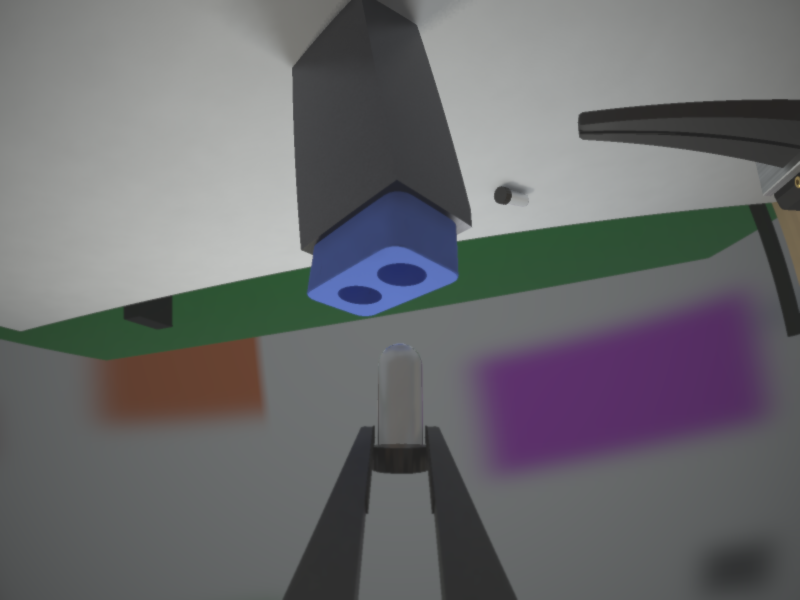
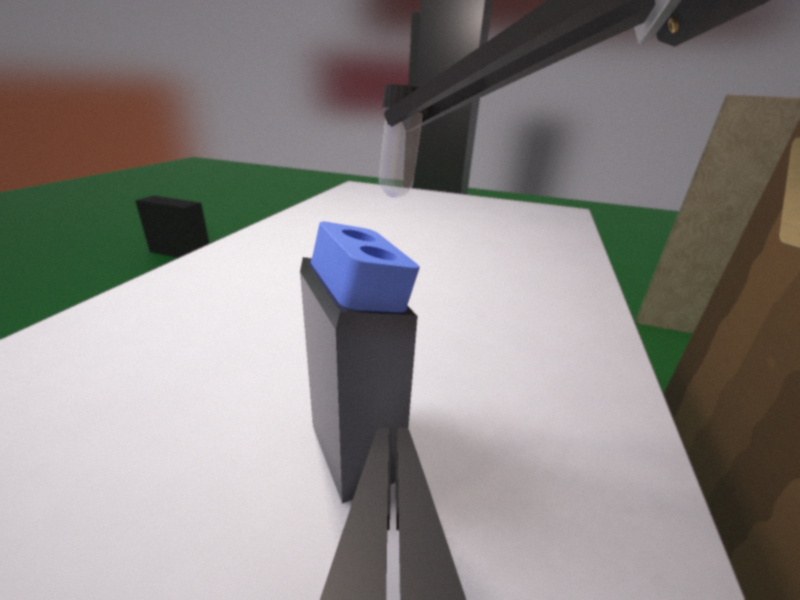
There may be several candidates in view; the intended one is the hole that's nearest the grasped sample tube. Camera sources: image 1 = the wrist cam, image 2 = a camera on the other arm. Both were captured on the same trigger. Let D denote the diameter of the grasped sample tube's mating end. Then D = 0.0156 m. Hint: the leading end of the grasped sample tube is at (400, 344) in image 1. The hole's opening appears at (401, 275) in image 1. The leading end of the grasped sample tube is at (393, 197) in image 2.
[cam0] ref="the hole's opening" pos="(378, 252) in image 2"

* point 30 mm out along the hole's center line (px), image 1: (399, 351)
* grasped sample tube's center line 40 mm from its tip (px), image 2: (406, 100)
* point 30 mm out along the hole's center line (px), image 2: (395, 191)
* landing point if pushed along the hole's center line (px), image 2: (378, 252)
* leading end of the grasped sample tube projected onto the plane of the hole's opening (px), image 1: (402, 275)

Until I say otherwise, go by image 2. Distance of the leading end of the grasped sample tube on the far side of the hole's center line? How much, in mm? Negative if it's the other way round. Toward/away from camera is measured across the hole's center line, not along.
-0.3

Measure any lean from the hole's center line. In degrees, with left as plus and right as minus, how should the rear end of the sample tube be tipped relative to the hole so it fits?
-8.5°

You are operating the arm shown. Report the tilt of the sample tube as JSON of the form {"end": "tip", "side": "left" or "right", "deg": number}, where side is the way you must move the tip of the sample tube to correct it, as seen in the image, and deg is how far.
{"end": "tip", "side": "left", "deg": 8.5}

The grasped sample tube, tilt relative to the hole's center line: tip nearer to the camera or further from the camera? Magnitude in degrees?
nearer, 0.8°

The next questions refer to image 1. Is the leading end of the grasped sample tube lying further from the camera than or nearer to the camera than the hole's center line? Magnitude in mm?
further, 0.1 mm

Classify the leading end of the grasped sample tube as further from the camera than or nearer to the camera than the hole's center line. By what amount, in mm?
further, 0.1 mm

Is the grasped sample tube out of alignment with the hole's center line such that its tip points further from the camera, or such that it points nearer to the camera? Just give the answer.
nearer

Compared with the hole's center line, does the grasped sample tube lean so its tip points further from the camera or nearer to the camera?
nearer
